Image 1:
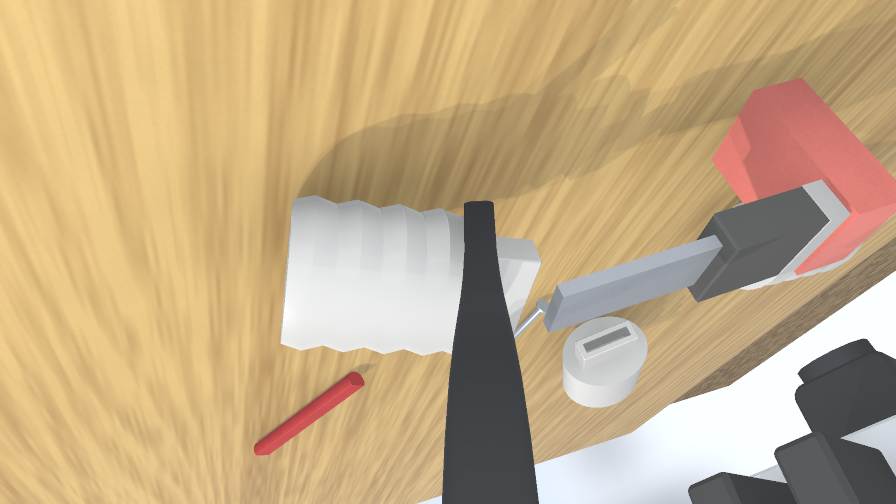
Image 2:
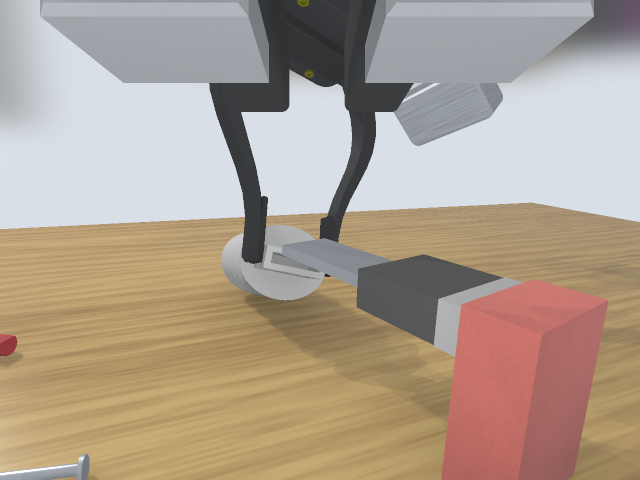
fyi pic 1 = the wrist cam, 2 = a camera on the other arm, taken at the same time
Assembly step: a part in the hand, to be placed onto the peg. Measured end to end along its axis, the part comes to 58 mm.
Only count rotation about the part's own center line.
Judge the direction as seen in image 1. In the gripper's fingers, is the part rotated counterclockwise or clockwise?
counterclockwise
